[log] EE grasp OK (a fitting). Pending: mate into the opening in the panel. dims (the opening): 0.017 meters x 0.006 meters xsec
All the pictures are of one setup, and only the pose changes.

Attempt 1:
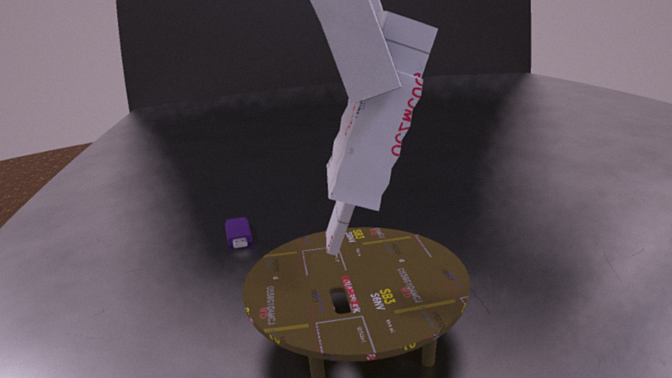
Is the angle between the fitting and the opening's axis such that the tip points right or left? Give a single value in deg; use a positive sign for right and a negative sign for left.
-20
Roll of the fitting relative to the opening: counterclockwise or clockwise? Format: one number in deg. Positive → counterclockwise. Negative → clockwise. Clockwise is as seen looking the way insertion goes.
-6
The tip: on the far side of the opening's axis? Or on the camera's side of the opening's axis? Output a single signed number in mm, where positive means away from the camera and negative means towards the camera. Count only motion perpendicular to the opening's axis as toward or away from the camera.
4
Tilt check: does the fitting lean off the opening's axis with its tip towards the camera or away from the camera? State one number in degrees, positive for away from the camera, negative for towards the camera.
4
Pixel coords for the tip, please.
(331, 243)
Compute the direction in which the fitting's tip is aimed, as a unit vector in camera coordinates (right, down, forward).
[-0.29, 0.88, 0.38]
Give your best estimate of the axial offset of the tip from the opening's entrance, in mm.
22

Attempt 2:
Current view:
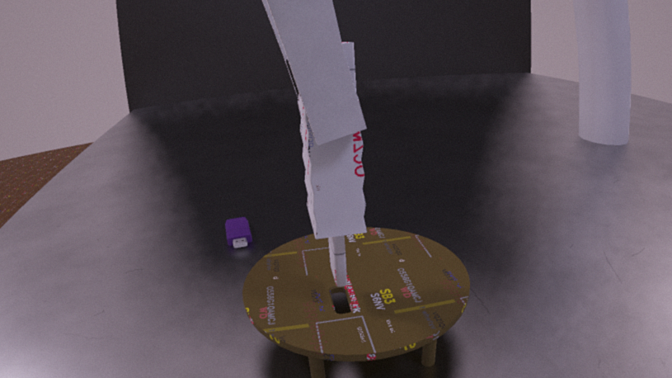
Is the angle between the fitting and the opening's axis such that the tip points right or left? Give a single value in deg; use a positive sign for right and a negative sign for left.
0
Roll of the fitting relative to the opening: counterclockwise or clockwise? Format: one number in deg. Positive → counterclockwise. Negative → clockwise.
0
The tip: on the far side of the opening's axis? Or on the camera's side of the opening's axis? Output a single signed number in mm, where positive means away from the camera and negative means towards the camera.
0
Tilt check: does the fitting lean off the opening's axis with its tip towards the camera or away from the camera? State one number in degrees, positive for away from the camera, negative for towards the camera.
0
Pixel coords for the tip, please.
(338, 275)
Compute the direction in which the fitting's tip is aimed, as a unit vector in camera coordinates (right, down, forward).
[0.06, 0.93, 0.36]
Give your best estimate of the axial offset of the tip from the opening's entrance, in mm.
10

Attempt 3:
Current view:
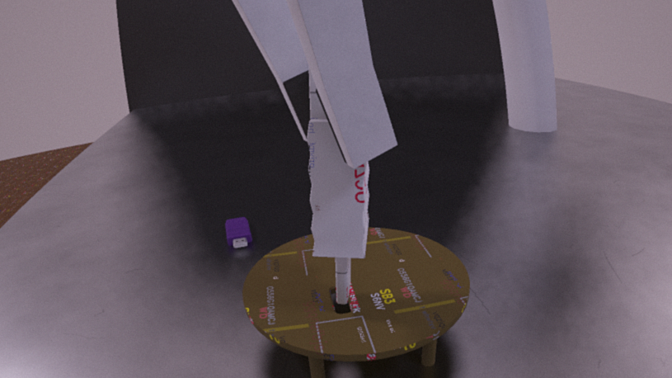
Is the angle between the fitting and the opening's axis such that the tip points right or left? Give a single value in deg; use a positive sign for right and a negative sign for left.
-2
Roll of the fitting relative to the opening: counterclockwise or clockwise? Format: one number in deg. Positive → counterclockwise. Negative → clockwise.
-16
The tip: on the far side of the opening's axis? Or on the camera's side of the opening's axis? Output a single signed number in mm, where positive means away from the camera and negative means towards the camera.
-3
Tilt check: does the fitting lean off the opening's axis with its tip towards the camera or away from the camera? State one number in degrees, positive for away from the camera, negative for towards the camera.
1
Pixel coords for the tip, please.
(343, 292)
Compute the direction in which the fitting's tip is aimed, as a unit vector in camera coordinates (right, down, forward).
[0.02, 0.93, 0.38]
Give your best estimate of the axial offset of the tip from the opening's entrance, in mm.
5

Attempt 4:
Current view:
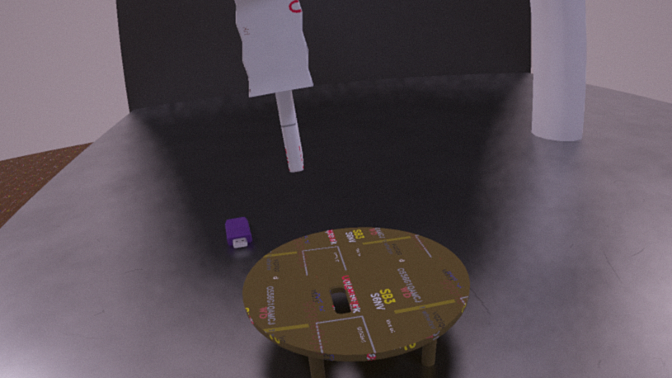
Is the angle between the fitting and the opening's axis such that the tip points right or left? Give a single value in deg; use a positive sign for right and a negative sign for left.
5
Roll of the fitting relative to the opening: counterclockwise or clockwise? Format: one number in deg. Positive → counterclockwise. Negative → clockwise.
-4
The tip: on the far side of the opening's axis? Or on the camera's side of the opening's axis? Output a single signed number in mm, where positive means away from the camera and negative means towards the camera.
-12
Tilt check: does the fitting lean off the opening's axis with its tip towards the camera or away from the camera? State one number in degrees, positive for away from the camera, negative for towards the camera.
0
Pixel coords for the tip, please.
(296, 163)
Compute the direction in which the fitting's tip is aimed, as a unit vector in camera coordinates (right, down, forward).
[0.14, 0.92, 0.37]
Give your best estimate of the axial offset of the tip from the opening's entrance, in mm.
57
